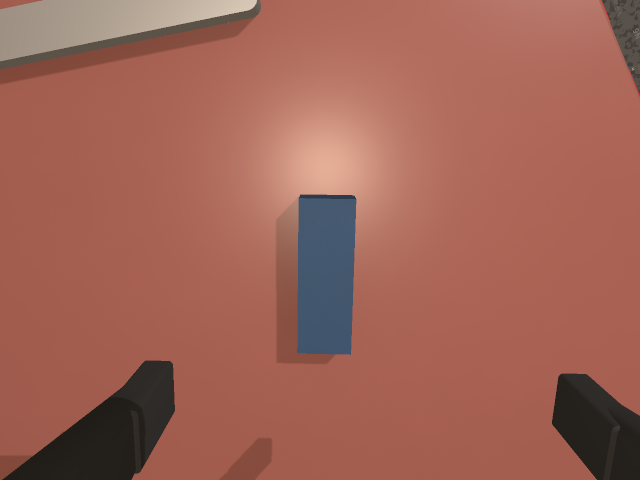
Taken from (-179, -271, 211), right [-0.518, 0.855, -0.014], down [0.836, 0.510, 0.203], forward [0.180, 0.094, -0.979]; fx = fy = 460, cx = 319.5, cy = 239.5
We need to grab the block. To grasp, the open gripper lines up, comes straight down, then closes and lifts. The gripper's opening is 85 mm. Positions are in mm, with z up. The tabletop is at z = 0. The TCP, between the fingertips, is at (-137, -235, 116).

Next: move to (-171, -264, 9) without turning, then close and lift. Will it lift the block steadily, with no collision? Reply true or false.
false

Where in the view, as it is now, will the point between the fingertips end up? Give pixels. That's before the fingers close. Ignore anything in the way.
(331, 168)

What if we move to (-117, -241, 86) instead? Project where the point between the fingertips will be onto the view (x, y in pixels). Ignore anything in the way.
(304, 380)

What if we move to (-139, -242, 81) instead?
(340, 315)

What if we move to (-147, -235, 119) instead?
(391, 360)

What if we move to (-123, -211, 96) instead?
(405, 435)
